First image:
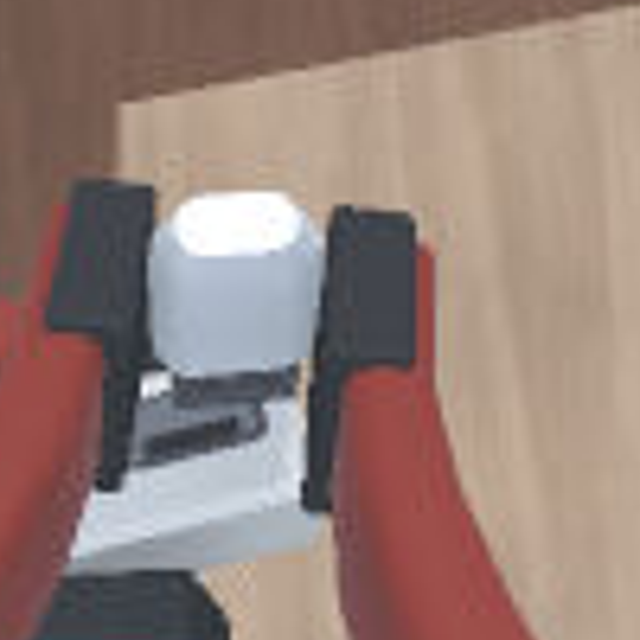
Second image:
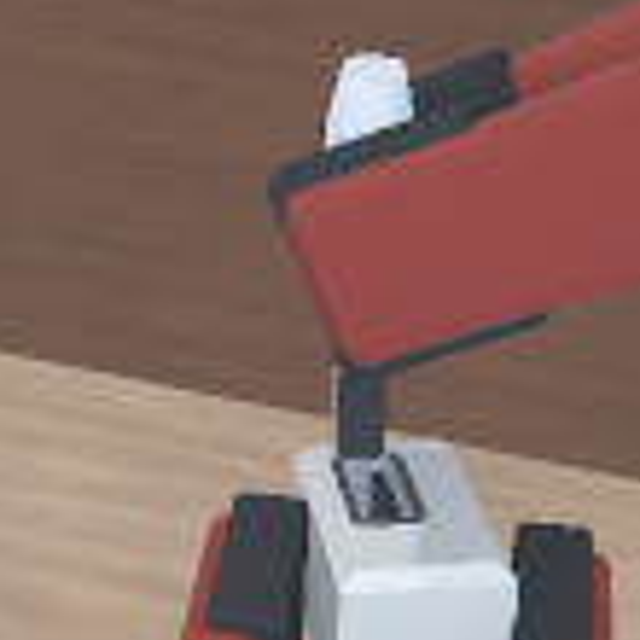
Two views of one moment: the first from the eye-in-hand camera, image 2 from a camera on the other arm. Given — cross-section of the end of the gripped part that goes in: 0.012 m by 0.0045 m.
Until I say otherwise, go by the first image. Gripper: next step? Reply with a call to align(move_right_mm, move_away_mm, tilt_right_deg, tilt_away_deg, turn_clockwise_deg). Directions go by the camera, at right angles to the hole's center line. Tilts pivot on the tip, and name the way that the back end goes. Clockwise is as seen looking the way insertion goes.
align(-4.4, -2.1, -1, 1, -9)

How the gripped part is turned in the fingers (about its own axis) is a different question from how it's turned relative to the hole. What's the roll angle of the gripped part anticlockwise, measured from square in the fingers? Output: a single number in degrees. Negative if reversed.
12
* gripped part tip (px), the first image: [232, 383]
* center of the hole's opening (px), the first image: [188, 421]
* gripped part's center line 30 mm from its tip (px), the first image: [236, 247]
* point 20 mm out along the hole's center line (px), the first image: [183, 337]
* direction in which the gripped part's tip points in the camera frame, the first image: [-0.02, 0.53, 0.85]
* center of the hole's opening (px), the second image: [377, 488]
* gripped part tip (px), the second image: [358, 428]
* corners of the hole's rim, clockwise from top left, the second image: [341, 460], [391, 457], [416, 517], [363, 520]
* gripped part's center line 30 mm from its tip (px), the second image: [372, 120]
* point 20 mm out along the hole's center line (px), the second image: [384, 288]
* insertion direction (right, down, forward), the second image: [-0.04, 0.91, 0.42]
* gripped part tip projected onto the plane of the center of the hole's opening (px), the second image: [357, 466]
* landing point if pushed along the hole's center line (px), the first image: [233, 399]

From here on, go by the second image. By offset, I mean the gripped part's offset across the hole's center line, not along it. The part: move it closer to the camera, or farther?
Closer
